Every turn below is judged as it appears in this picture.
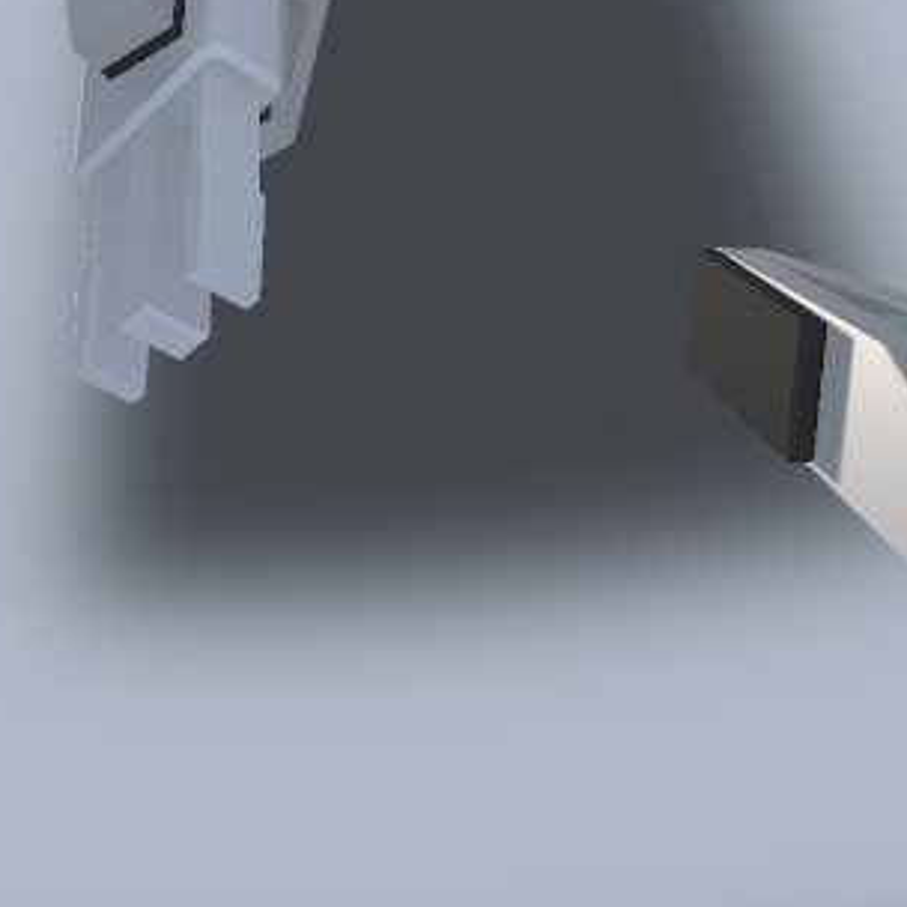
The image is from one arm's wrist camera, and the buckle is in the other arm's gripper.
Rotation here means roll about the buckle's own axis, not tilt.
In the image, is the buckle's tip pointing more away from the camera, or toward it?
toward
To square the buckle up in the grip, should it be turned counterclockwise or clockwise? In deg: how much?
14 degrees clockwise
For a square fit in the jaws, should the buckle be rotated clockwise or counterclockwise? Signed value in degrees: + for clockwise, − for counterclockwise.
14
